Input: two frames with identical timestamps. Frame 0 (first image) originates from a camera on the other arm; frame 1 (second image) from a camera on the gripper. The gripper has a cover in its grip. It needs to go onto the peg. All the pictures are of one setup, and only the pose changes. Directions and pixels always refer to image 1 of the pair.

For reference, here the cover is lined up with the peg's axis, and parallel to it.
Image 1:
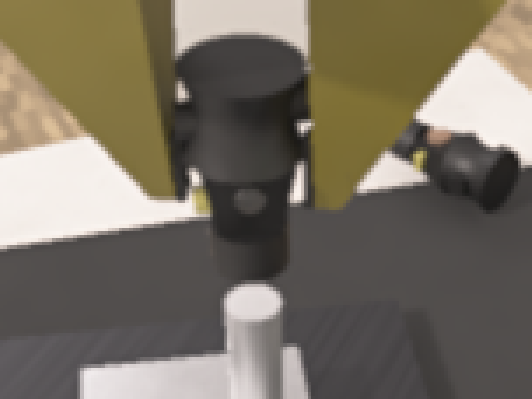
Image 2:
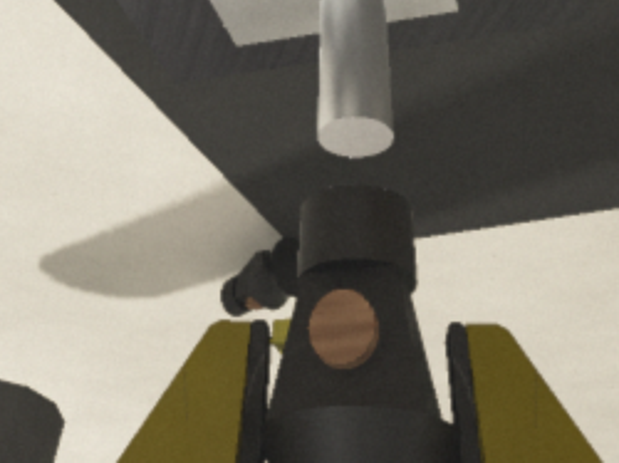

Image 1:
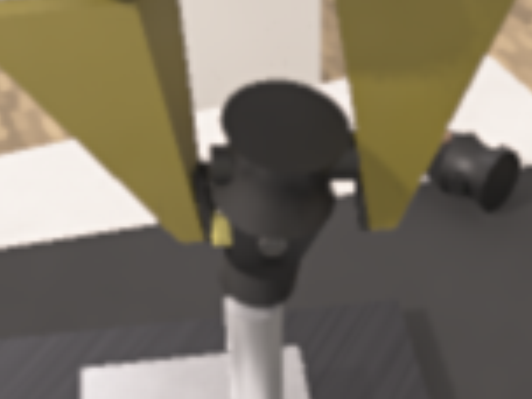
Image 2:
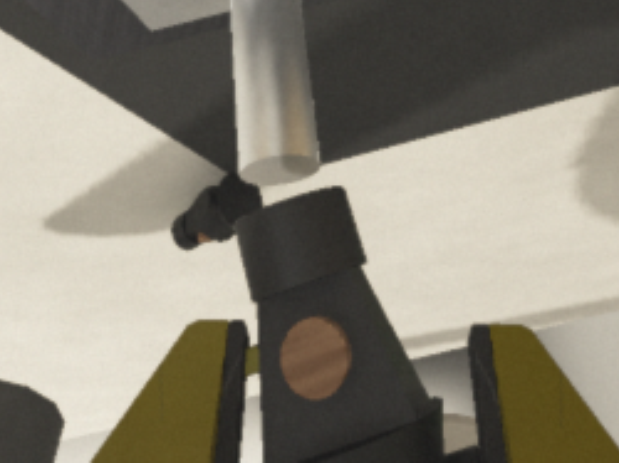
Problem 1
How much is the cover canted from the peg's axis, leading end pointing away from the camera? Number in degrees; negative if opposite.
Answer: 13
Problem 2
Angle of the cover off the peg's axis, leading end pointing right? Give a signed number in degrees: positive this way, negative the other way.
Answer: -8
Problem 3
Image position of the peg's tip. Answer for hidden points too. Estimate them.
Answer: (253,302)
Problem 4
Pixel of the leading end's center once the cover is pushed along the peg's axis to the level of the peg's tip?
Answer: (258,298)

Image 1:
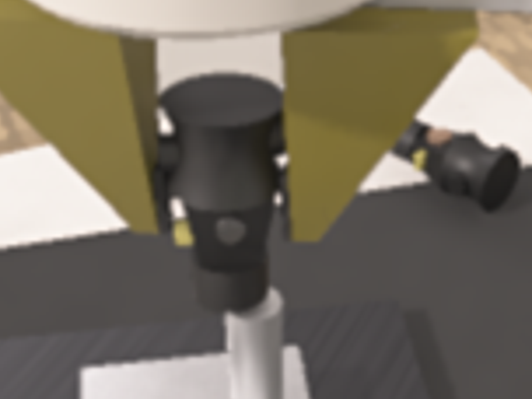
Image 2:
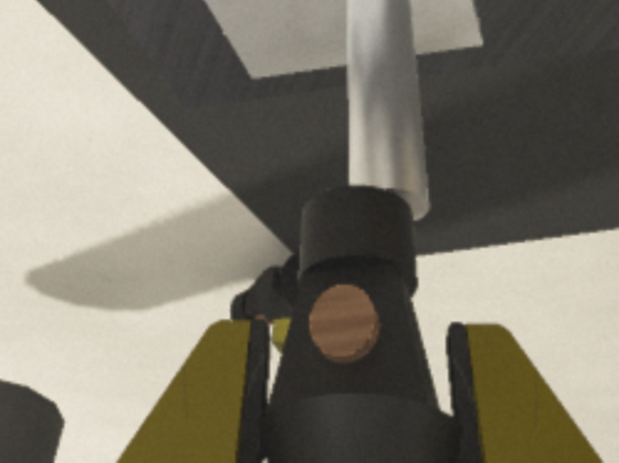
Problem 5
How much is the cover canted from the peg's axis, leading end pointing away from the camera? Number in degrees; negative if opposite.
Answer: -5
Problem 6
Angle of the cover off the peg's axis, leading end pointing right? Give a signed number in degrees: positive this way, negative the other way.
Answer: -1
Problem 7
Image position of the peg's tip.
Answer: (253,302)
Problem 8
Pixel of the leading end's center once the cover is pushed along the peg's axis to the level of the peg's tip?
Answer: (231,297)

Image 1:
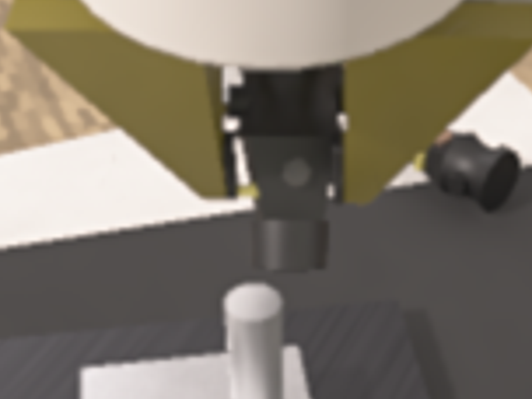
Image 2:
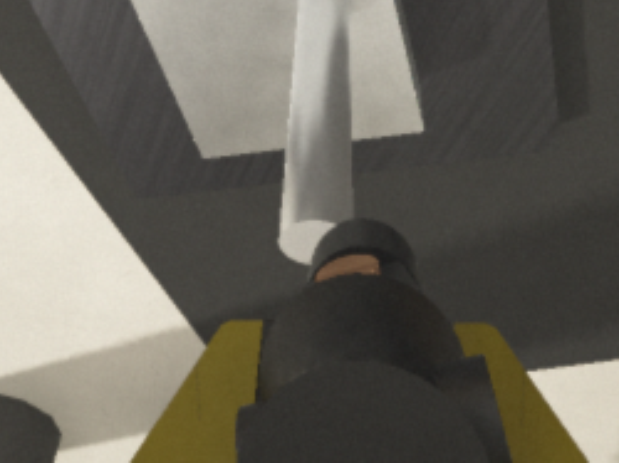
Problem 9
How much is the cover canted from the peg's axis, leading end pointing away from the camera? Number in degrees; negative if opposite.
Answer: -35
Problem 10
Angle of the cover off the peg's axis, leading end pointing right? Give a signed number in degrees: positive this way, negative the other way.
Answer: -2
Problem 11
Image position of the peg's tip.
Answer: (253,302)
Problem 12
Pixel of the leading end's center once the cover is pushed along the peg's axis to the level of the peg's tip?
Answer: (289,293)

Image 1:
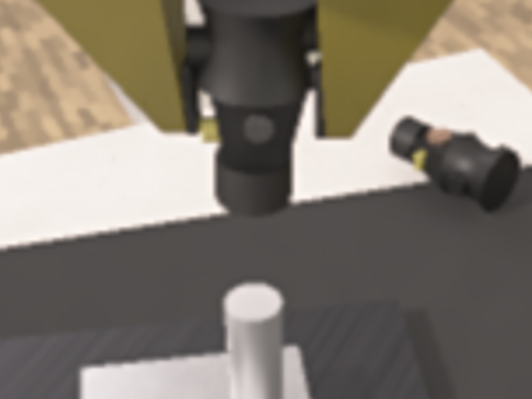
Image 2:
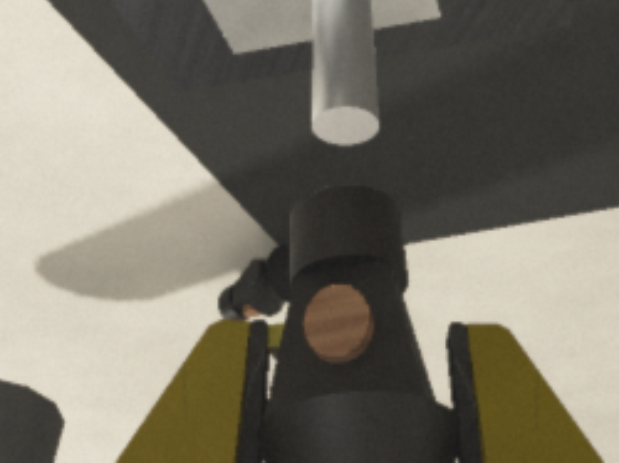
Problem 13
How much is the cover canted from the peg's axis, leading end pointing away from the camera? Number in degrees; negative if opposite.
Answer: -3
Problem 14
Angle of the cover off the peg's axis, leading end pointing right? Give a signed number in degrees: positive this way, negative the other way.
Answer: -3
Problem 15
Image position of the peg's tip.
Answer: (253,302)
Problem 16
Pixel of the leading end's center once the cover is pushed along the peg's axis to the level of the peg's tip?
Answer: (257,274)
